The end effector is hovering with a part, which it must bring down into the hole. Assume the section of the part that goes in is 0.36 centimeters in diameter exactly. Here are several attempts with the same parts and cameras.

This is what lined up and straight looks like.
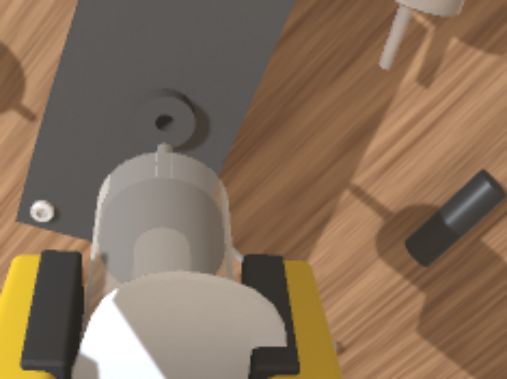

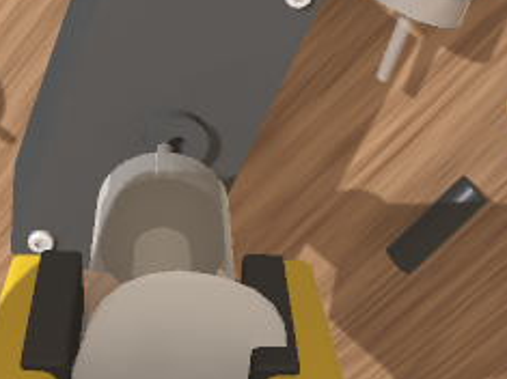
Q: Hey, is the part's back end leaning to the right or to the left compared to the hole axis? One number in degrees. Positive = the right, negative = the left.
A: -7
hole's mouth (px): (177, 145)
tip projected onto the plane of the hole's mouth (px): (163, 147)
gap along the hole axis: 0.7 mm

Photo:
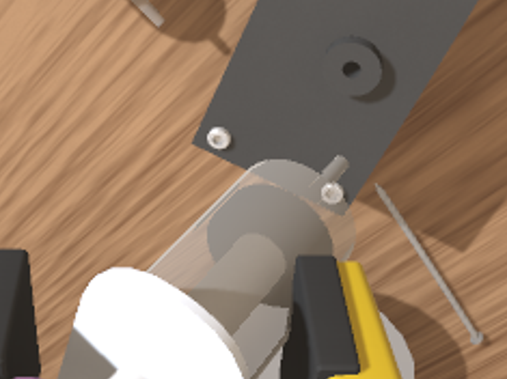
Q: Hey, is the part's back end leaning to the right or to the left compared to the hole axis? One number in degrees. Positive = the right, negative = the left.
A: -17
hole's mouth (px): (351, 69)
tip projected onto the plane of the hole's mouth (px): (355, 102)
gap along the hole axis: 24.4 mm

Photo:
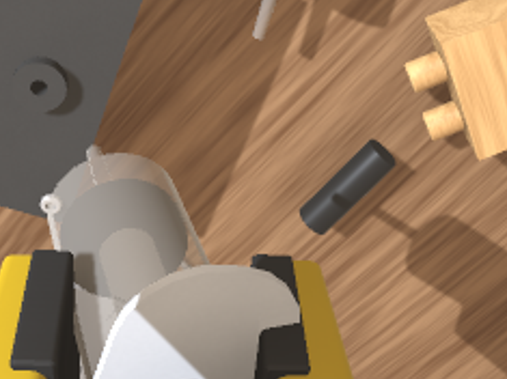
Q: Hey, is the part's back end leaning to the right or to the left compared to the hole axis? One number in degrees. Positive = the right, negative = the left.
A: +14
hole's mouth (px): (38, 88)
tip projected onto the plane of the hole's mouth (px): (103, 84)
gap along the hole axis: 29.1 mm

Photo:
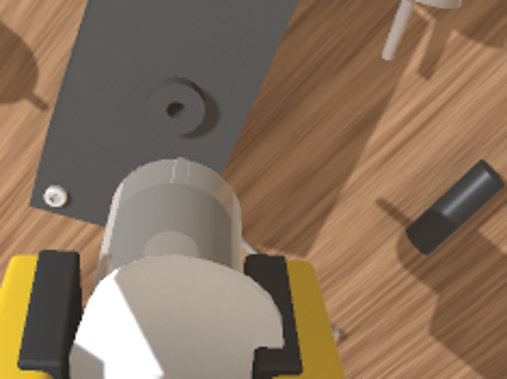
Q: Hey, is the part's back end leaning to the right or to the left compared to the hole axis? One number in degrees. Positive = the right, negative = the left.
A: -3
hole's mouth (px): (175, 110)
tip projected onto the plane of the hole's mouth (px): (181, 119)
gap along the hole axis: 17.8 mm

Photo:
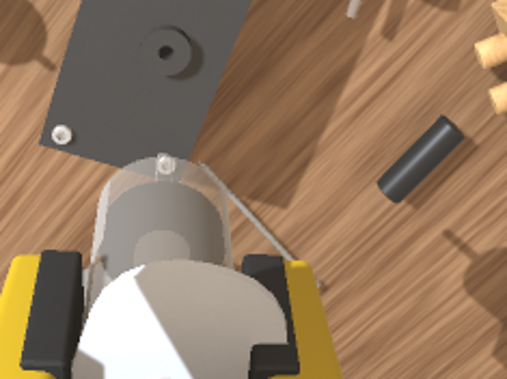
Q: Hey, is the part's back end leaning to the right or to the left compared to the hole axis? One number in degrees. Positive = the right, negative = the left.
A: 0
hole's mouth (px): (166, 52)
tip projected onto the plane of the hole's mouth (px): (166, 57)
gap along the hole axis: 52.5 mm
